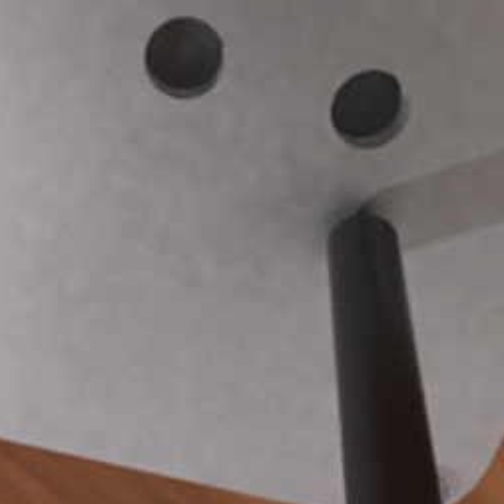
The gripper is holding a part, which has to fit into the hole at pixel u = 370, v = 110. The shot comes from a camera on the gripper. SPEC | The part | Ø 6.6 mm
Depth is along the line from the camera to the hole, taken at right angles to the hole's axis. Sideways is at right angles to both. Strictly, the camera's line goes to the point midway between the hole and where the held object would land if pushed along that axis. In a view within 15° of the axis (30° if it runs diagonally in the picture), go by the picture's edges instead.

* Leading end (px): [362, 243]
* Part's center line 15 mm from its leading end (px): [375, 353]
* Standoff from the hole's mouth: 2.0 mm
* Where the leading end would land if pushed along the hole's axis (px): [358, 236]
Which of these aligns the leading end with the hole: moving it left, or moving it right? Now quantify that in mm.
6.4 mm right
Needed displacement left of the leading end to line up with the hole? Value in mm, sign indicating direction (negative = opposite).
-6.4
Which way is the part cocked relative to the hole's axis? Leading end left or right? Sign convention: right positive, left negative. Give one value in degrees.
11
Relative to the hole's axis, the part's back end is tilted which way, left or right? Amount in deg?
11 deg left
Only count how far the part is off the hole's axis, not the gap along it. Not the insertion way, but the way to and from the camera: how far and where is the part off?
10.0 mm too far from the camera
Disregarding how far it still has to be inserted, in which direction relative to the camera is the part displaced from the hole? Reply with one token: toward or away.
away
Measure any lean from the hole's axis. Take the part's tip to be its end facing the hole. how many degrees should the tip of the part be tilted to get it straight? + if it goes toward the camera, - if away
-10°
